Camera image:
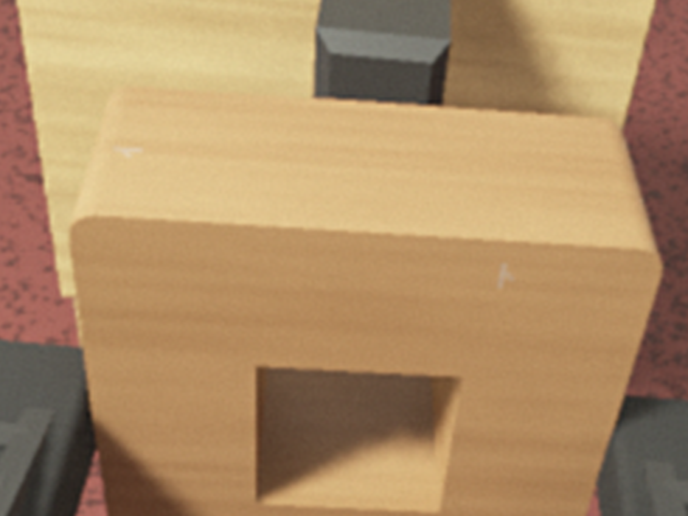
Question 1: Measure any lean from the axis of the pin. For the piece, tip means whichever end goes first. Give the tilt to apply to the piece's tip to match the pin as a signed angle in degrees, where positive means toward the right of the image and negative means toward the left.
+3°
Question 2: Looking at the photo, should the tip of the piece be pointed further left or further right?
It should be pointed further right.
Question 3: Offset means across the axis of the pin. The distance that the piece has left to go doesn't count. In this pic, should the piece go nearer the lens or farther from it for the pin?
Nearer
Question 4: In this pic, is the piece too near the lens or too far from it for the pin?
Too far
